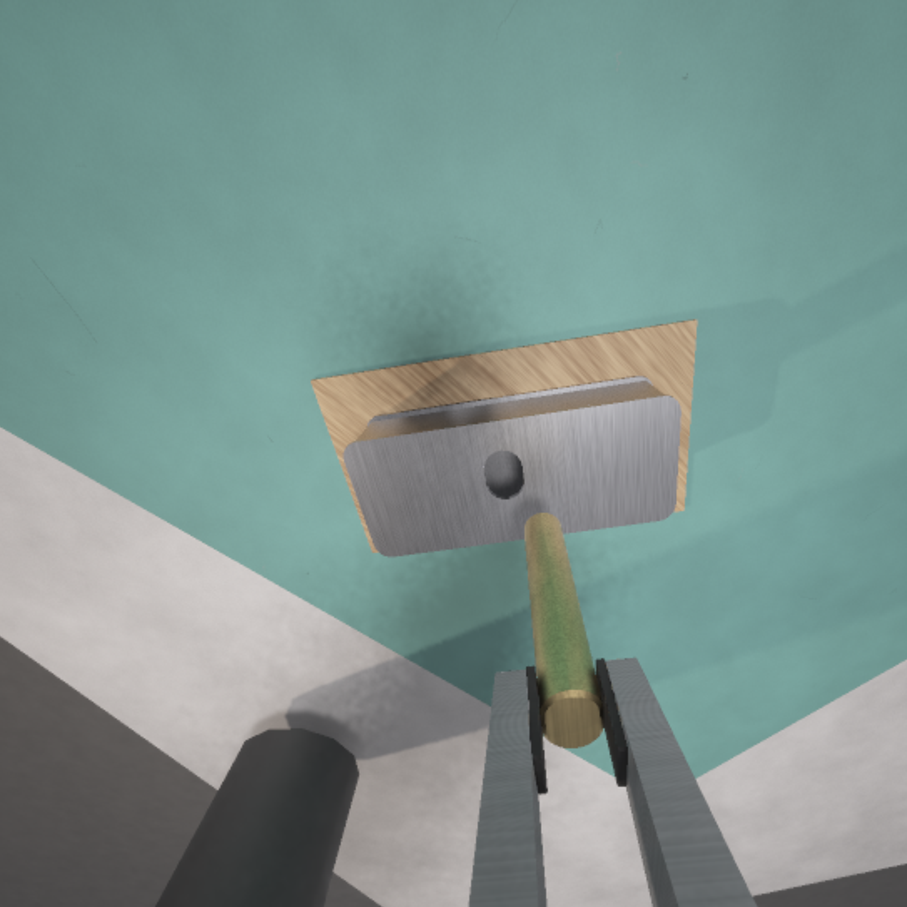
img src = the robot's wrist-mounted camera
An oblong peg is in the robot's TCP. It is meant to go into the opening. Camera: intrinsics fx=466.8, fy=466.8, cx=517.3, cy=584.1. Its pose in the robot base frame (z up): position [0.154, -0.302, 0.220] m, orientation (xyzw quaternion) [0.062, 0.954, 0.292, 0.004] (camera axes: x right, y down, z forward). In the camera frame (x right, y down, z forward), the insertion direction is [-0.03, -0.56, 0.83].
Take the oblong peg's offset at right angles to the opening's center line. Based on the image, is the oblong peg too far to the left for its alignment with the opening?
No
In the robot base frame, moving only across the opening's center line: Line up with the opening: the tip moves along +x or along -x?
+x
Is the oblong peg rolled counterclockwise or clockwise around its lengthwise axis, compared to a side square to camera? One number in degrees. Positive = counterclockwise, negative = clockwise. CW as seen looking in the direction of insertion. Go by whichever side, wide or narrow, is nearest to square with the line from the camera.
-3
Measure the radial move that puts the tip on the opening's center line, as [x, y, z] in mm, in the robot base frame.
[12.1, -12.9, 0.0]
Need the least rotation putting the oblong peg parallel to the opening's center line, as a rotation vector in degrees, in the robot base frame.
[0, 0, 0]
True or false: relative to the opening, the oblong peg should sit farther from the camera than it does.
False
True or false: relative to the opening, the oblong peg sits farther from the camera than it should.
True
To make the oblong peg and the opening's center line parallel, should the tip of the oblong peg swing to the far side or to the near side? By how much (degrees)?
0°
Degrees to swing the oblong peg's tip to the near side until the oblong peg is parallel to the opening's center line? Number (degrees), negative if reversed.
0
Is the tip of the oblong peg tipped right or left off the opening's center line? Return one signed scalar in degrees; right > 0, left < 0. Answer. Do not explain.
0
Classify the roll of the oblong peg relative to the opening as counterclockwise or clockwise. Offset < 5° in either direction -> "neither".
neither
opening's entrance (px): (504, 475)
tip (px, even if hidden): (543, 534)
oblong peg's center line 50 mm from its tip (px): (557, 622)
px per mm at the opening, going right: 2.5
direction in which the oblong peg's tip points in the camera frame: [-0.03, -0.56, 0.83]
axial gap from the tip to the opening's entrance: 28.5 mm
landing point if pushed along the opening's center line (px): (538, 502)
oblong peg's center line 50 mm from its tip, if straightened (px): (557, 622)
